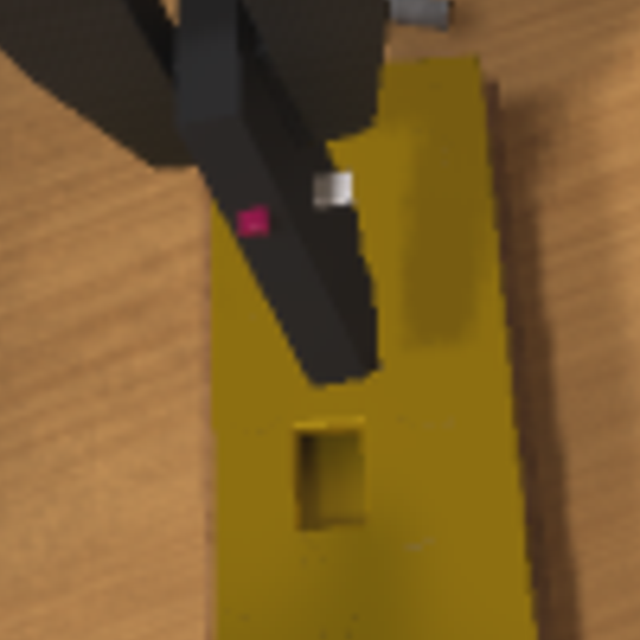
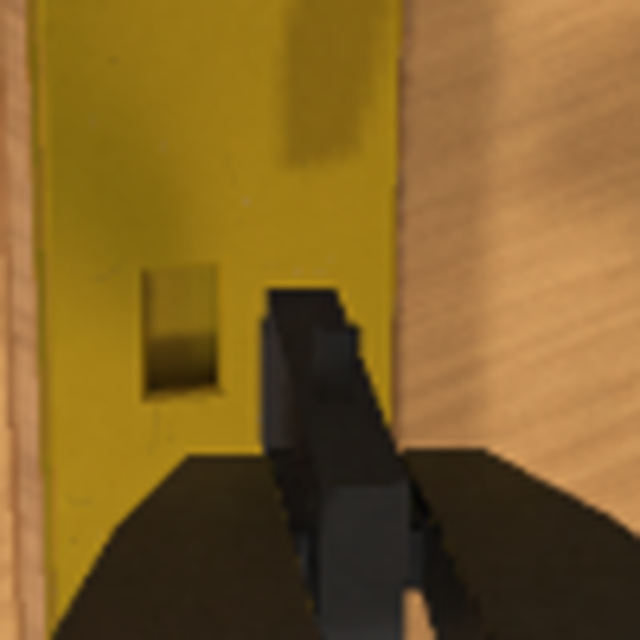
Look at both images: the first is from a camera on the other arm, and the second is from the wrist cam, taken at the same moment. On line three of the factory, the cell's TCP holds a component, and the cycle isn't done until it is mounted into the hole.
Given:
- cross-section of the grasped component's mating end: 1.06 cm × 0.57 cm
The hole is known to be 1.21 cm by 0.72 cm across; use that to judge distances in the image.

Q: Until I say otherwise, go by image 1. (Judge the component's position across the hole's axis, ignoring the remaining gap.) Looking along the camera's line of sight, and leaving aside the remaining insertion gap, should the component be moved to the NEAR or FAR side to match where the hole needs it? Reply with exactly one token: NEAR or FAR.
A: NEAR
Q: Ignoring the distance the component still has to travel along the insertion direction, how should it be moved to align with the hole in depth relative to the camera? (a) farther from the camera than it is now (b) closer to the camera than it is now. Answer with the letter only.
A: b
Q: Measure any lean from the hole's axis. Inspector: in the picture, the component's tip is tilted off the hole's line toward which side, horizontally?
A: Right
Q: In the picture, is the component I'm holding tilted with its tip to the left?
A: No
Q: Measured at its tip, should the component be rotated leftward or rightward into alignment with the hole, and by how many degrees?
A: Leftward, 10.0°
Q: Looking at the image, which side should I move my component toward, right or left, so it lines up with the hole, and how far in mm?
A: Left, 4.3 mm
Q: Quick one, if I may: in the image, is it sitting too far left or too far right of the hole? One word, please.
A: right
